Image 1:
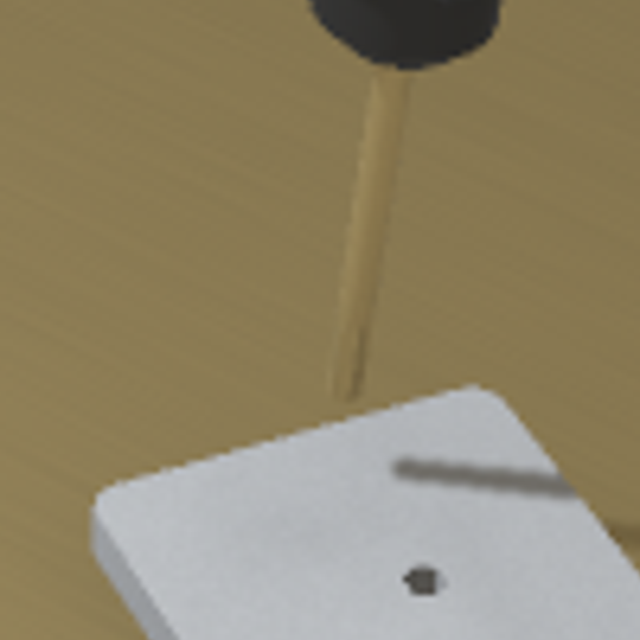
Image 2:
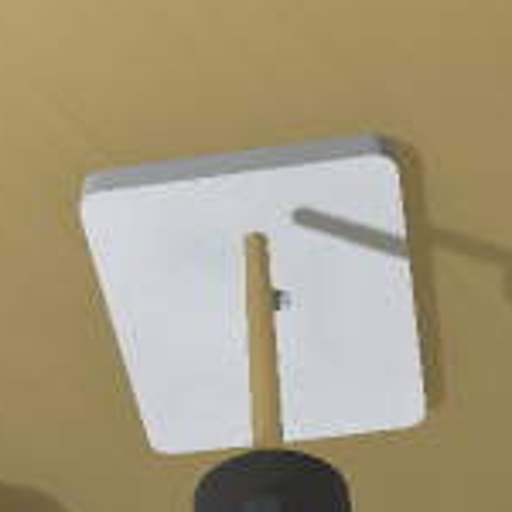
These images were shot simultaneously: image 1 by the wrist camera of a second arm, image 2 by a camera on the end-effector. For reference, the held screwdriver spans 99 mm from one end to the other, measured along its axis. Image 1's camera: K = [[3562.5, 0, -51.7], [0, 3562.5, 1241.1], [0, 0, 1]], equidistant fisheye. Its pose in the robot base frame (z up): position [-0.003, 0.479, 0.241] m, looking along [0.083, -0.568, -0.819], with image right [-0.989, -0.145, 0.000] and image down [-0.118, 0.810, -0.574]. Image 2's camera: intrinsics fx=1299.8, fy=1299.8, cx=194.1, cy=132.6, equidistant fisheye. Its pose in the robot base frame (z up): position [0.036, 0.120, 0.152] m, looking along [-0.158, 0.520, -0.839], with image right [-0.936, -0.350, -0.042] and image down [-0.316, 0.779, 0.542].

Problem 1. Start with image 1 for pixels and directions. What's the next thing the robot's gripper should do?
Swing the held screwdriver's tail end 2° left, pivoting on its tip. Roll it 11° counterclockwise, as seen from its tail end. Shift the held screwdriver 10.0 mm right and 15.2 mm closer to the camera. Then slide it straight in.
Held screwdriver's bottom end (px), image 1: [342, 393]
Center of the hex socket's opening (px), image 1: [425, 581]
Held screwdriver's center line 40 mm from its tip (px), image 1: [395, 58]
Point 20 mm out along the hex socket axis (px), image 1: [446, 424]
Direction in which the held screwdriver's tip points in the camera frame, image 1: [-0.04, 0.58, 0.82]
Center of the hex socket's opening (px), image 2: [277, 300]
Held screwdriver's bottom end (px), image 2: [255, 240]
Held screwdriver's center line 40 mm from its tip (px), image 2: [269, 463]
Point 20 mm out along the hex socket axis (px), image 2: [278, 395]
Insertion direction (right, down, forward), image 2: [0.04, -0.54, 0.84]
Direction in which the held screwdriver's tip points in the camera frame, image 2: [0.00, -0.55, 0.84]
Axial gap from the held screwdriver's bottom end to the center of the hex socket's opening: 8.9 mm
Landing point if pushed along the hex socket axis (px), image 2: [256, 201]
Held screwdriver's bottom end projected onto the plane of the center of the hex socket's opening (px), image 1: [335, 461]

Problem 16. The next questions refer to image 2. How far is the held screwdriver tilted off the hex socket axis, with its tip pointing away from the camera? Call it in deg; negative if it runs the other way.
0
